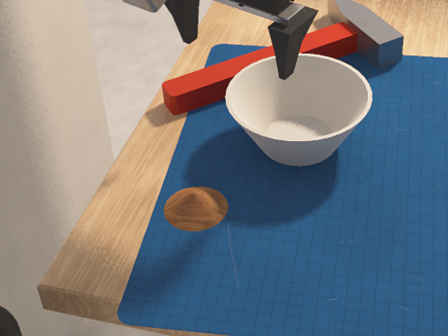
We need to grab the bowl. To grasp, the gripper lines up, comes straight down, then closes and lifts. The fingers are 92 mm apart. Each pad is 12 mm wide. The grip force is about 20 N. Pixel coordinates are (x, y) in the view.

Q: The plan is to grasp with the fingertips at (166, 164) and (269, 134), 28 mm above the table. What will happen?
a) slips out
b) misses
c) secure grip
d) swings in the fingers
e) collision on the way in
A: d
